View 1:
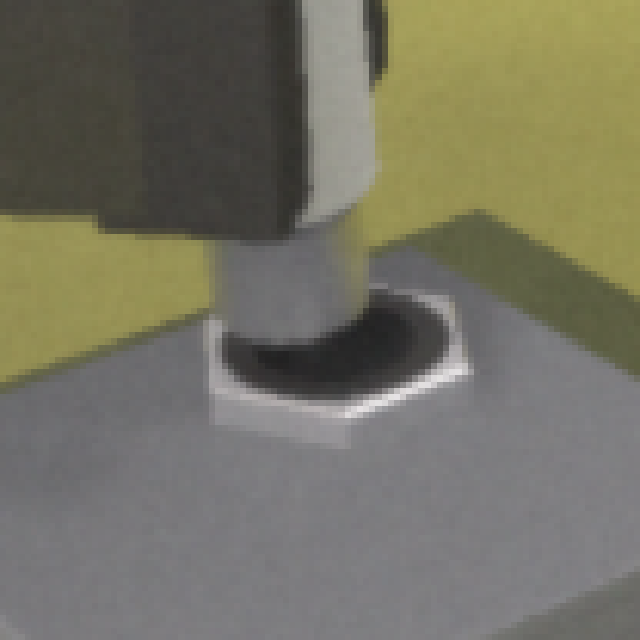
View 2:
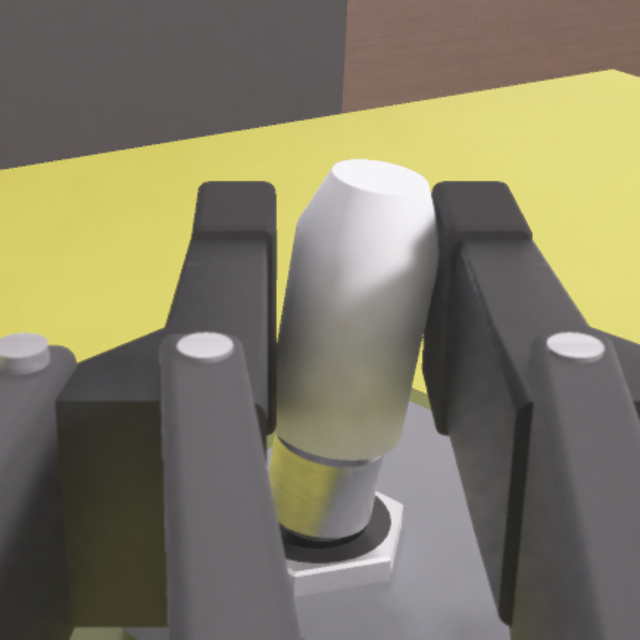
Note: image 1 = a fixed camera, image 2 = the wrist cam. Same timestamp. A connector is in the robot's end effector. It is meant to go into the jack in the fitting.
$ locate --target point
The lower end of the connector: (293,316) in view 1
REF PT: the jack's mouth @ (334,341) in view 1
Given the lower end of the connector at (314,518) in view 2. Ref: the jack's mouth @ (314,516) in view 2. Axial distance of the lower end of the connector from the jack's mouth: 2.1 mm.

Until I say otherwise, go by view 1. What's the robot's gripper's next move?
Swing the connector's tail end 2° to the right and 6° away from the viewer, pivoting on its lower end. Shift the connector 3.3 mm to the right and 1.0 mm toward the viewer. Then guide it straight in.
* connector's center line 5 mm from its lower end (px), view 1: (287,266)
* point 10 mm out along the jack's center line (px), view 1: (328,234)
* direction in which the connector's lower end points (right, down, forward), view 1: [0.10, 0.78, 0.62]
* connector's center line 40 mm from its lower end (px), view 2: (371,222)
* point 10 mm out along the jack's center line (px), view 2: (317,449)
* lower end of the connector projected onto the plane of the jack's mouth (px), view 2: (314,532)
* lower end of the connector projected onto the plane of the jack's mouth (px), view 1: (294,338)

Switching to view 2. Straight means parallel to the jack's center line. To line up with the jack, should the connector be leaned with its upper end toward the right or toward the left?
Its upper end should be leaned toward the left.

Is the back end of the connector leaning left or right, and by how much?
Right, 7°
